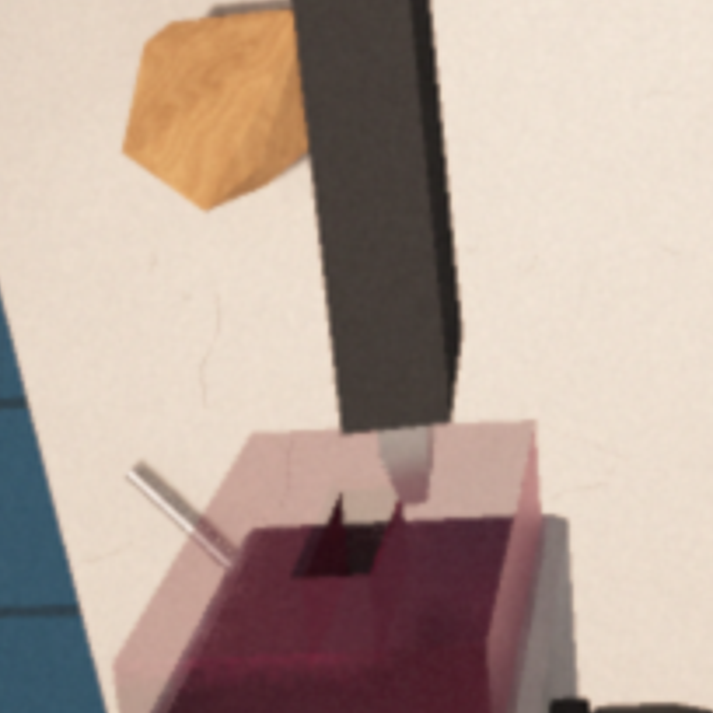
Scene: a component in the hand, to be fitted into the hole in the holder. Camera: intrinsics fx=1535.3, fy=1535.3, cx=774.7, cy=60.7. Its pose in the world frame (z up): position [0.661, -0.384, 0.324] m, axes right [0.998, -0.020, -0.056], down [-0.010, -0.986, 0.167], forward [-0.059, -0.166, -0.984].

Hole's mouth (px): (353, 524)
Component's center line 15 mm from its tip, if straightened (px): (394, 205)
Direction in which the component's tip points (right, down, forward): [0.05, 0.98, 0.19]
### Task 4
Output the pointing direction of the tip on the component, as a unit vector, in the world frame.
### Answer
[0.03, -1.00, -0.03]
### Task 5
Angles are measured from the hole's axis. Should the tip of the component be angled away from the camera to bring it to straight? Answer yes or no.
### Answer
yes
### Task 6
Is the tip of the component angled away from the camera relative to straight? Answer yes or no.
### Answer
no
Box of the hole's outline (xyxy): [300, 480, 401, 573]
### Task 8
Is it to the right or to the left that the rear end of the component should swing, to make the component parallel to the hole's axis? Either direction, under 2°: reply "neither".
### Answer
neither
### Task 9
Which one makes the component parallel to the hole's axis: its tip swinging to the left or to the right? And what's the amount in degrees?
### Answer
1° left
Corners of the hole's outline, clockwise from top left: (340, 483), (401, 480), (367, 570), (300, 573)
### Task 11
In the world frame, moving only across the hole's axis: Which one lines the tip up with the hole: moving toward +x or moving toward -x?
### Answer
-x
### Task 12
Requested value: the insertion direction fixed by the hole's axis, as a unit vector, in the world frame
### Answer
[0.00, -1.00, -0.06]
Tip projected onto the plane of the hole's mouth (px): (424, 560)
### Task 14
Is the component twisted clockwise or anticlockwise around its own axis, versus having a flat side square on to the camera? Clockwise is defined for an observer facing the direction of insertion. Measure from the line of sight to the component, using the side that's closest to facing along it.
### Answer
Clockwise
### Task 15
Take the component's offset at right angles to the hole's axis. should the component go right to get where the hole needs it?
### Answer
no
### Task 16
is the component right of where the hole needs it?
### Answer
yes
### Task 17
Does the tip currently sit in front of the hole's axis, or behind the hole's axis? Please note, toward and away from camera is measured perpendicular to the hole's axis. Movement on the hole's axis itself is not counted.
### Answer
In front
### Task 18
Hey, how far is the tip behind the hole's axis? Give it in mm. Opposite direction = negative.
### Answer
-4.9
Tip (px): (417, 484)
